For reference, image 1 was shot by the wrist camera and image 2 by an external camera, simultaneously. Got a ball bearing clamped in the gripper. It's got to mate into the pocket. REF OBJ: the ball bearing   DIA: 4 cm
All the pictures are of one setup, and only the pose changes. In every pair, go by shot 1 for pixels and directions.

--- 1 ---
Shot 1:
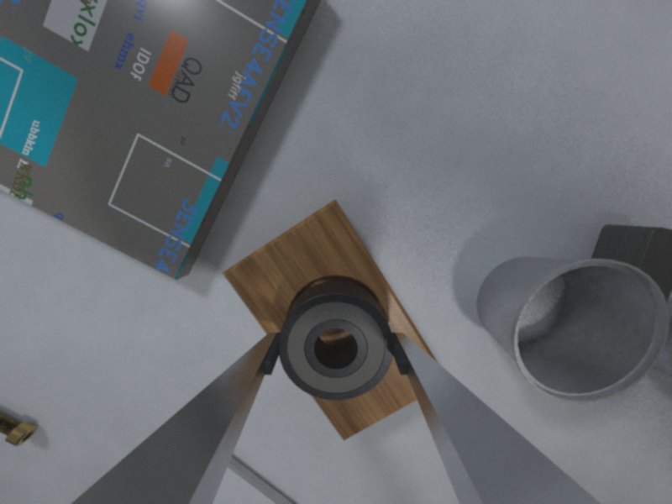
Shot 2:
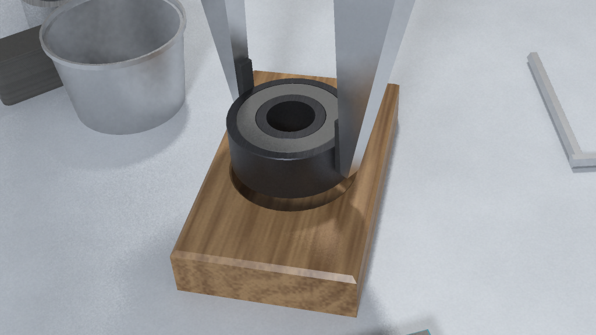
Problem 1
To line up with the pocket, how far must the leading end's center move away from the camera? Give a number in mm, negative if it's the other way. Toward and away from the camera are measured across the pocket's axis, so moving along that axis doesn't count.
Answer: -0.1
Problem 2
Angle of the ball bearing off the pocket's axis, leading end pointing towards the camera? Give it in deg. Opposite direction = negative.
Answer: 0
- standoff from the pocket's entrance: 4.6 mm

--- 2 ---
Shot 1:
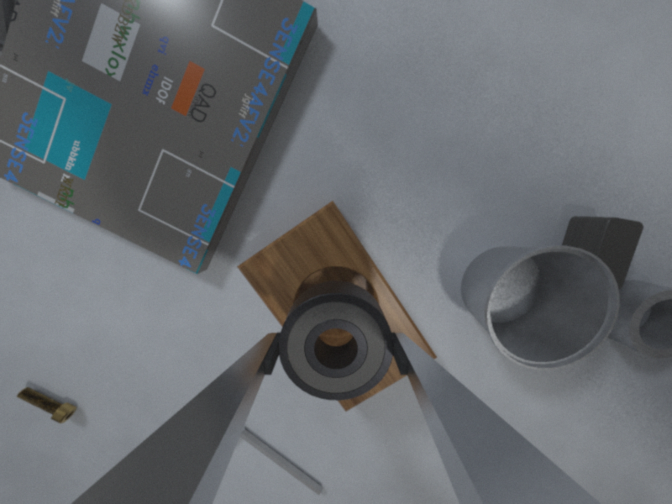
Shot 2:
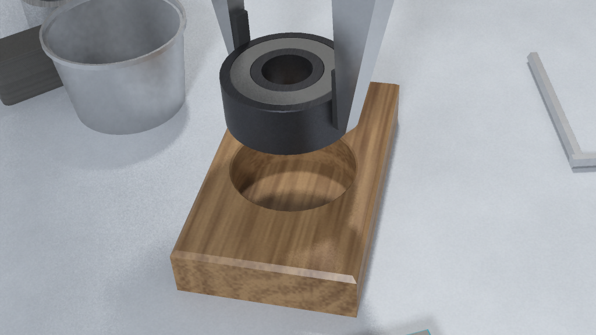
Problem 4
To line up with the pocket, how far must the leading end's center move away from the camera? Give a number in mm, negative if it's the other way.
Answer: -0.1
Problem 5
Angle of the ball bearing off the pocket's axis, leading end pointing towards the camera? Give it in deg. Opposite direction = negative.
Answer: 0
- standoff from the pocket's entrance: 22.1 mm

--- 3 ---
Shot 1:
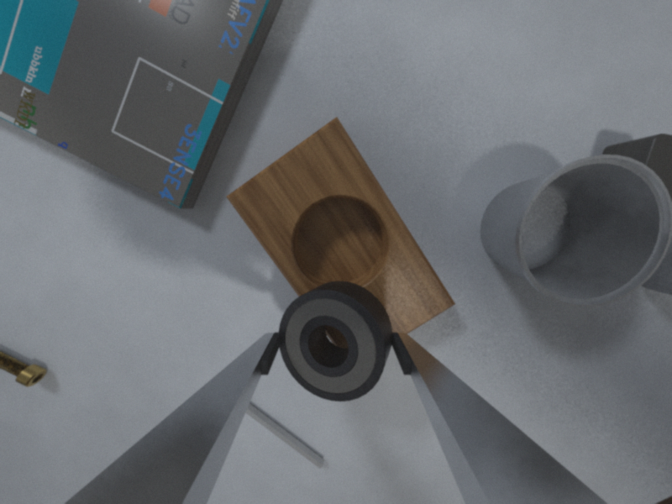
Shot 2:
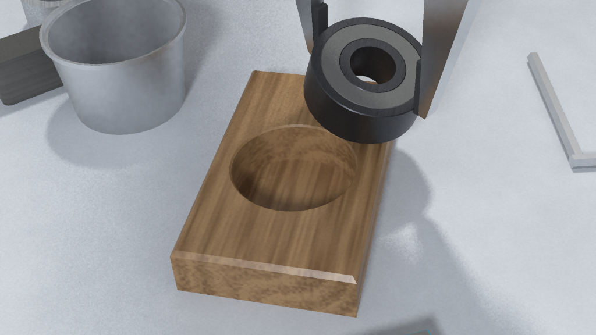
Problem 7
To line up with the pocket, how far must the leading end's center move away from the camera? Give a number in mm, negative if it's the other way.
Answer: -32.8
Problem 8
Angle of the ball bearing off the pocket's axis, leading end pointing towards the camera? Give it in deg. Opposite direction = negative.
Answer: -5
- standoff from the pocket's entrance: 10.6 mm
